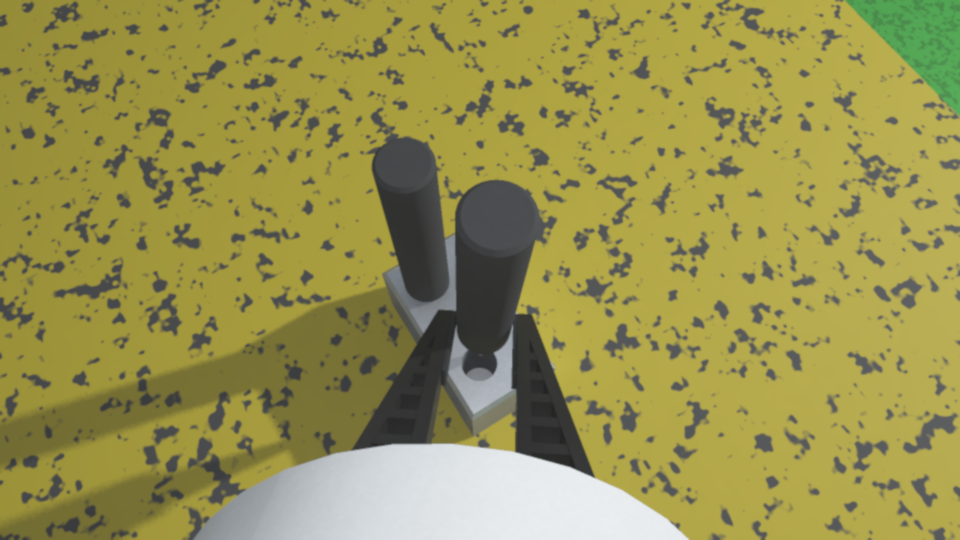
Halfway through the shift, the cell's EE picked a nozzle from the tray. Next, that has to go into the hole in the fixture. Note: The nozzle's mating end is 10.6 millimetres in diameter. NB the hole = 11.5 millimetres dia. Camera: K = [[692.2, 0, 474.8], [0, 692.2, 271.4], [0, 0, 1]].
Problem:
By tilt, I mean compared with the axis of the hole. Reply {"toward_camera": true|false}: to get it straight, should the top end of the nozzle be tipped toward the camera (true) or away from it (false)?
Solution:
{"toward_camera": false}
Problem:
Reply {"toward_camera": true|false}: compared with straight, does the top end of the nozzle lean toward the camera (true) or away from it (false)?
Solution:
{"toward_camera": true}
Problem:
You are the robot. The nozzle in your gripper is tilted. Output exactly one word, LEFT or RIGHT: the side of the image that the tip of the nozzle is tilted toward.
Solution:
LEFT
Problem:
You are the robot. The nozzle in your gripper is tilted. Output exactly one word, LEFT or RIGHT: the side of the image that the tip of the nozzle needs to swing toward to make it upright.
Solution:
RIGHT
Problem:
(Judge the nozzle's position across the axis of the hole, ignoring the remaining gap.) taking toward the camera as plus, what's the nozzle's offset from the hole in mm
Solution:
-3.1 mm
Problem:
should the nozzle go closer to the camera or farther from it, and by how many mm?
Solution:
closer to the camera, 3.1 mm
